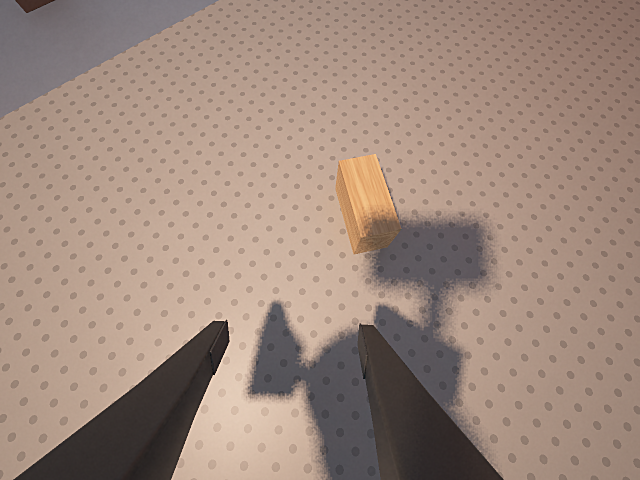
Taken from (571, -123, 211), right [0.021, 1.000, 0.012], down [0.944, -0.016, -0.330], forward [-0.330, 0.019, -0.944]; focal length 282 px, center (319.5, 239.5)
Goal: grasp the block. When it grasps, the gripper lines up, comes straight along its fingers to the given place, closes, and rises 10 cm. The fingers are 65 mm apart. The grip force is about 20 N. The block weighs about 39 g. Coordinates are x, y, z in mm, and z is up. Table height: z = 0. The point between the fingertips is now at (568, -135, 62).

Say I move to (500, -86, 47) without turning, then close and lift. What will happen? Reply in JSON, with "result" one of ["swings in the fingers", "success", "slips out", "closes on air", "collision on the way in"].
{"result": "closes on air"}

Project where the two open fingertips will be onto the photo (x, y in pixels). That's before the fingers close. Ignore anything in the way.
(322, 217) and (424, 220)

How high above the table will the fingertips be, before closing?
47 mm

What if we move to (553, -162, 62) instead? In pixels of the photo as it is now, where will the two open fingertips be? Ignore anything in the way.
(177, 301) and (303, 305)

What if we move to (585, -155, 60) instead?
(186, 369) and (319, 372)

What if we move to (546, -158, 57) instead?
(192, 289) and (312, 292)
